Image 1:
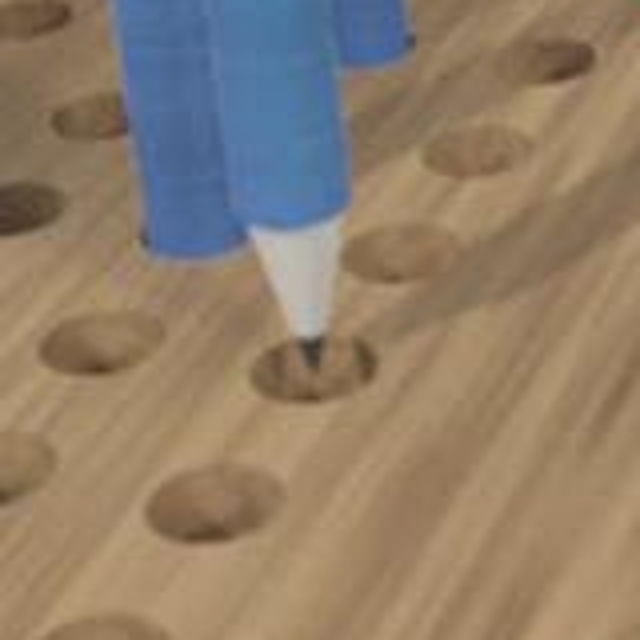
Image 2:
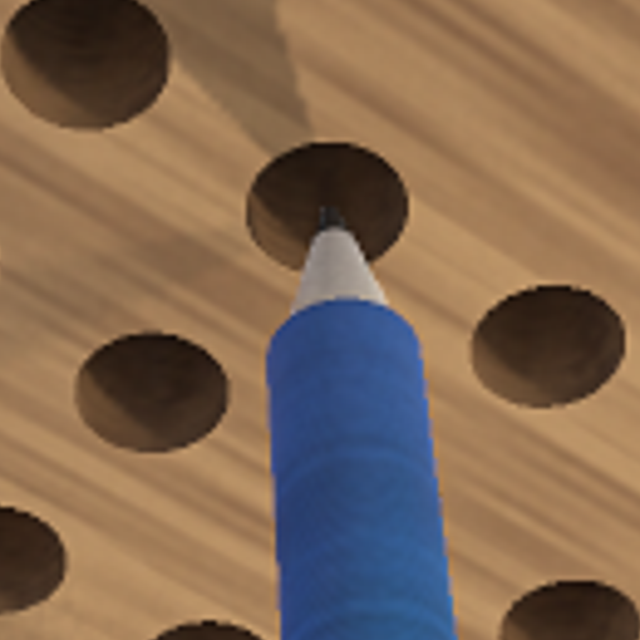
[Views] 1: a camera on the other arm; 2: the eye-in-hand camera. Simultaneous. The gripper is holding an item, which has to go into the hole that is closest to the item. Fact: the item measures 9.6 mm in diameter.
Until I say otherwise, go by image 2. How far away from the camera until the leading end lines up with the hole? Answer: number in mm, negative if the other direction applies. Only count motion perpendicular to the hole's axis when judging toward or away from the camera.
-0.1

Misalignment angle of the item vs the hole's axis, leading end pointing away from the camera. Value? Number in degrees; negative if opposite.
-0.2
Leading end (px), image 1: (314, 368)
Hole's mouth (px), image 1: (314, 368)
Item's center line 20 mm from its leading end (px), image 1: (286, 151)
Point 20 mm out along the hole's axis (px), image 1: (287, 151)
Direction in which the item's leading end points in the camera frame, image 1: [0.08, 0.89, 0.44]
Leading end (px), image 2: (330, 211)
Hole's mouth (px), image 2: (326, 209)
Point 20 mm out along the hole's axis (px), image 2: (342, 402)
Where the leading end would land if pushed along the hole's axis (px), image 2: (330, 210)
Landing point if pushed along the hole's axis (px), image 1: (314, 370)
